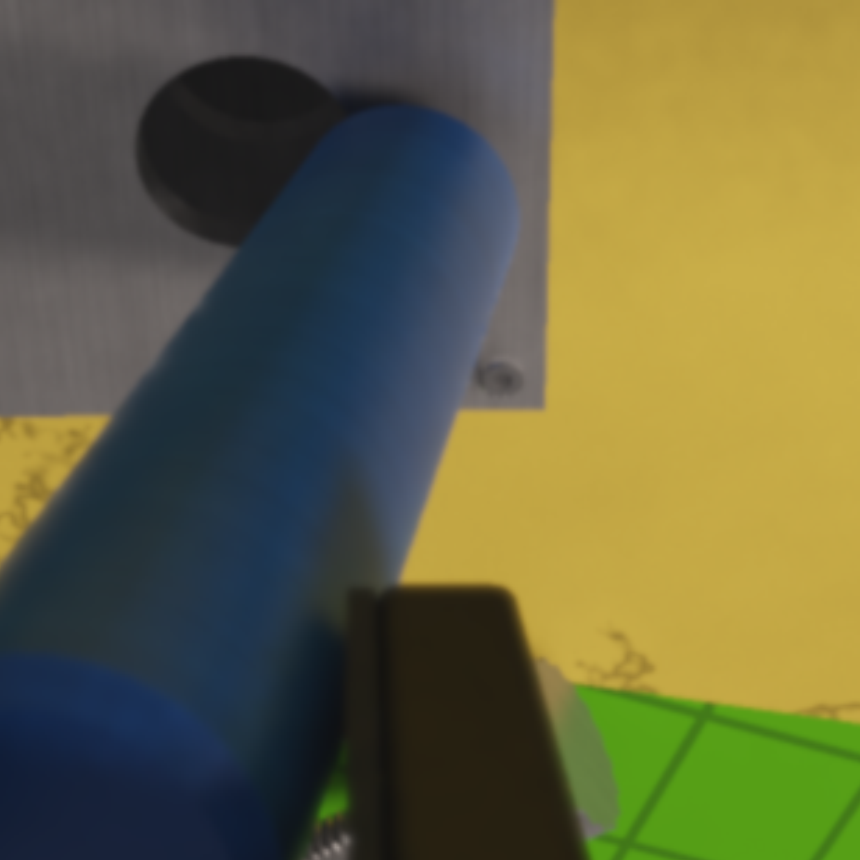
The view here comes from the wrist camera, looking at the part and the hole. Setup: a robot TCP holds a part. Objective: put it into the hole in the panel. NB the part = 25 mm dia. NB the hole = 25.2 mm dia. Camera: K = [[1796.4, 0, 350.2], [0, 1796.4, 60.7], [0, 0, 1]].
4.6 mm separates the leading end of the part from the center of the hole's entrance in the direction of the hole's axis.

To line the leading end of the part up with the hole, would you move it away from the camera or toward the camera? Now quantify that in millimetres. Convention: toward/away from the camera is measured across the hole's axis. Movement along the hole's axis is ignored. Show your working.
Tip at [410, 207], hole at [245, 154]
Gap along the axis ≈ 4.6 mm
Pushed straight in, it lands at [409, 185]
Its miss has a component of 22.3 px away from the camera
Scale that way ≈ 7.61 px/mm
Offset = 22.3 / 7.61 = 2.9 mm
=> 2.9 mm toward
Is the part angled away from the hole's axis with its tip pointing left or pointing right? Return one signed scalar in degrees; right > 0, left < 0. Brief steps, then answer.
Tip at [410, 207]
50 mm back along its center line: [307, 399]
If it were straight, that would be at [417, 508]
The difference has a component of 117.3 px left
At about 11.61 px/mm, that's 117.3 / 11.61 = 10.1 mm
Its tail end leans asin(10.1 / 50) = 12° that way, so its tip points right
=> 12
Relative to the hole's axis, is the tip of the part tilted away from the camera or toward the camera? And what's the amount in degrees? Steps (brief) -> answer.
Tip at [410, 207]
50 mm back along its center line: [307, 399]
If it were straight, that would be at [417, 508]
The difference has a component of 88.0 px toward the camera
At about 9.22 px/mm, that's 88.0 / 9.22 = 9.5 mm
Its tail end leans asin(9.5 / 50) = 11° that way, so its tip points away from the camera
=> 11 degrees away
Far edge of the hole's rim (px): [242, 248]
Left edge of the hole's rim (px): [134, 148]
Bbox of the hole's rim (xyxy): [135, 56, 356, 247]
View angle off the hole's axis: 30 degrees
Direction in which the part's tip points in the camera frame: [0.21, -0.25, 0.95]
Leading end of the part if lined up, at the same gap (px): [242, 175]
